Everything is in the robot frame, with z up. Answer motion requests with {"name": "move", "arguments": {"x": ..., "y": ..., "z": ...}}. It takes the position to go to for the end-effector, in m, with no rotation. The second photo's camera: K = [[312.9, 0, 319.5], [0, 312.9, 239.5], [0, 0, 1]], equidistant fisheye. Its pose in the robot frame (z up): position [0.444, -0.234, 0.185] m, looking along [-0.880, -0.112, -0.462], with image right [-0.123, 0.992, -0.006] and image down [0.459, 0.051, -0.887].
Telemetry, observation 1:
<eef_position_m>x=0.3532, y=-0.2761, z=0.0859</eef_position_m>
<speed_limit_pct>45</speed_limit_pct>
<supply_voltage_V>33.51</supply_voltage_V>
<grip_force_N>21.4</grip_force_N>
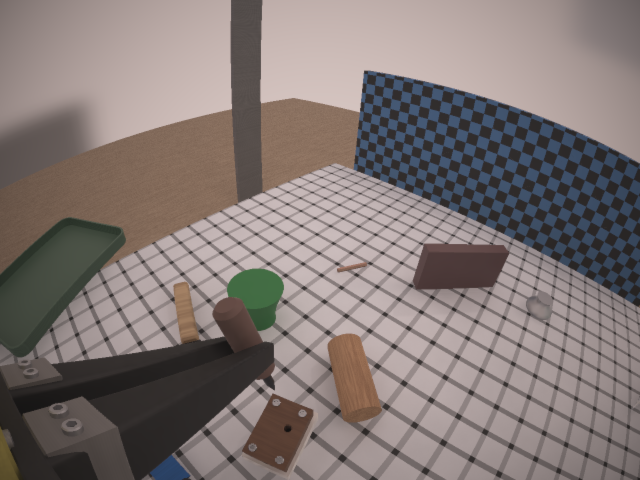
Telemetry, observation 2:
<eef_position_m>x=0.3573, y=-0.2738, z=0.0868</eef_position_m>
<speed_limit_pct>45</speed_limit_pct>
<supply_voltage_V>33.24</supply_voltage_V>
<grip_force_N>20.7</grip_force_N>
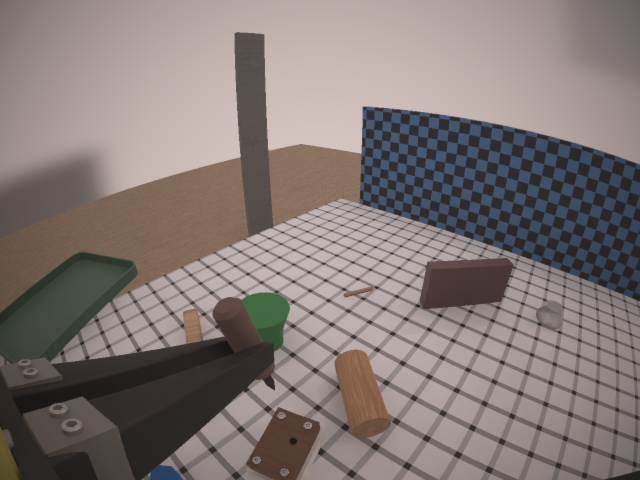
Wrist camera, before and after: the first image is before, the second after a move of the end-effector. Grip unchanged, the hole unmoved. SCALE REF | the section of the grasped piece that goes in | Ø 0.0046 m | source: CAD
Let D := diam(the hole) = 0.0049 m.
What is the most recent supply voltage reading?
33.24 V

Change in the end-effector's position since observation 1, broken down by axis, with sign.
x=0.0041, y=0.0023, z=0.0009

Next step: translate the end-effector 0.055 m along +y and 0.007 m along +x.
{"name": "move", "arguments": {"x": 0.3643, "y": -0.2188, "z": 0.0868}}
